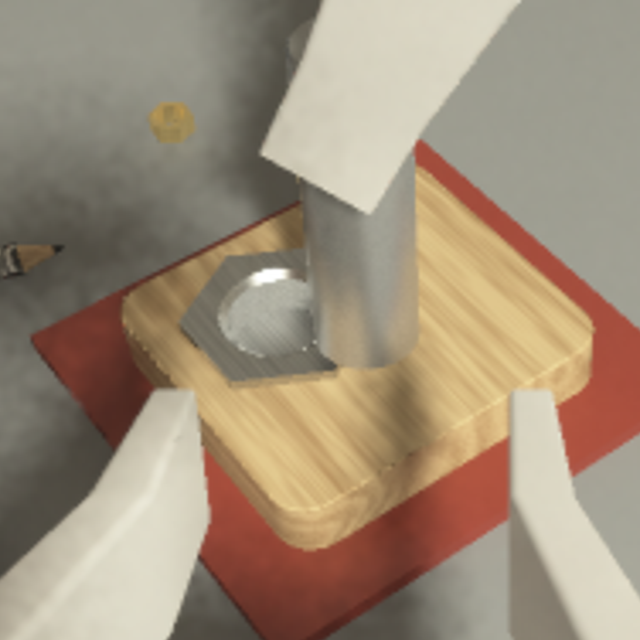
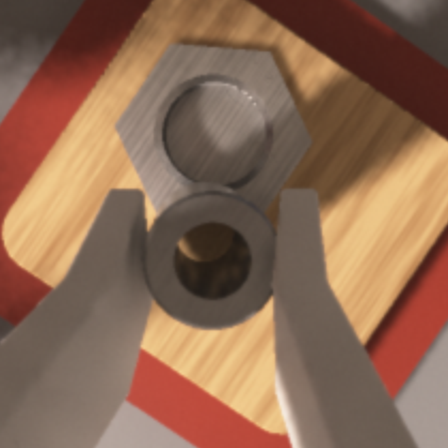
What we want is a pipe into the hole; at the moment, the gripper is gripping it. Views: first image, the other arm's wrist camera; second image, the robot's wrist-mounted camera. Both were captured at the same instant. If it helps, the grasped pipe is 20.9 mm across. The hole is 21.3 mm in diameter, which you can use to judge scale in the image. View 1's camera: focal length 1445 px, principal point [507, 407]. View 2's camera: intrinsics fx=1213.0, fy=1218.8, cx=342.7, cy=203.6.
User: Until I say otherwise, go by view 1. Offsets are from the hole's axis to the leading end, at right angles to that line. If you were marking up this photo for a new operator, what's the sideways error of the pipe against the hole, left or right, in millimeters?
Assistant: Right, 16.9 mm

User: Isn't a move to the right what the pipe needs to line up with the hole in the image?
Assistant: No

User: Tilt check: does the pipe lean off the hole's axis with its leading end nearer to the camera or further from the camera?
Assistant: nearer

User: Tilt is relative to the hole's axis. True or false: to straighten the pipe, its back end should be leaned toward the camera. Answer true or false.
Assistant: true

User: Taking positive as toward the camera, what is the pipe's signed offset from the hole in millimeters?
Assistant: +11.0 mm

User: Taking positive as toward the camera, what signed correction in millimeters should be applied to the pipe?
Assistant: -11.0 mm
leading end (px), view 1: [367, 332]
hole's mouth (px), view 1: [278, 311]
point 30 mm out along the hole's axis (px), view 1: [259, 201]
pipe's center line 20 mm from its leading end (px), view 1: [362, 255]
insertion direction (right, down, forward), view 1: [0.00, 0.63, 0.77]
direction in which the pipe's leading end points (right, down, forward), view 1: [-0.02, 0.69, 0.72]
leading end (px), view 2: [204, 233]
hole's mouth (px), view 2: [213, 134]
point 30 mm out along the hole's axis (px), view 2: [204, 131]
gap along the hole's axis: 2.1 mm
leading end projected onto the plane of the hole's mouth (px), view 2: [205, 232]
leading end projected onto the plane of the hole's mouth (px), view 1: [368, 339]

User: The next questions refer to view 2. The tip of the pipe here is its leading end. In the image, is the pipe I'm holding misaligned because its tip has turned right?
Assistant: No
